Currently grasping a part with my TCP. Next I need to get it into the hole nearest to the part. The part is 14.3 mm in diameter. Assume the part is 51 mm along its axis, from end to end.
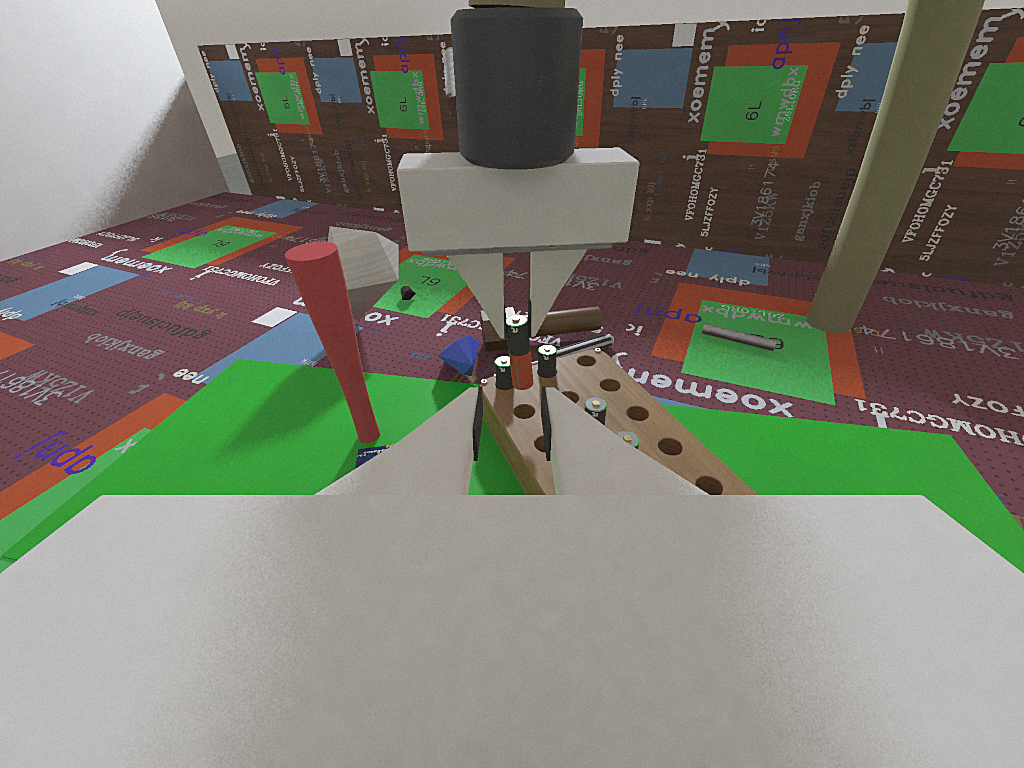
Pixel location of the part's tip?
(523, 384)

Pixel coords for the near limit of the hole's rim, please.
(524, 418)

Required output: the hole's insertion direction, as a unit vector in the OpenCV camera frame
[0.04, 0.79, 0.61]

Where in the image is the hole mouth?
(524, 411)

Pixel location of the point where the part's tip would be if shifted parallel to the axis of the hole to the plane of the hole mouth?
(523, 410)

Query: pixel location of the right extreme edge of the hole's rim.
(534, 410)

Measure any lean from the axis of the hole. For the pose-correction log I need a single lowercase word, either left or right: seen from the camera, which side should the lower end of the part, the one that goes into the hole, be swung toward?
left

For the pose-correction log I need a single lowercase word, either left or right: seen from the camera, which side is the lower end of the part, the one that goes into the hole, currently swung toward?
right

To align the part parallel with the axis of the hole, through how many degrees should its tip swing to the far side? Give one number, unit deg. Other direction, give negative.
0

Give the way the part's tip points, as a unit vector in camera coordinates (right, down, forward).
[0.10, 0.79, 0.61]

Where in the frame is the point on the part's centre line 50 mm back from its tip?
(516, 320)

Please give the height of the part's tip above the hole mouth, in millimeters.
24 mm
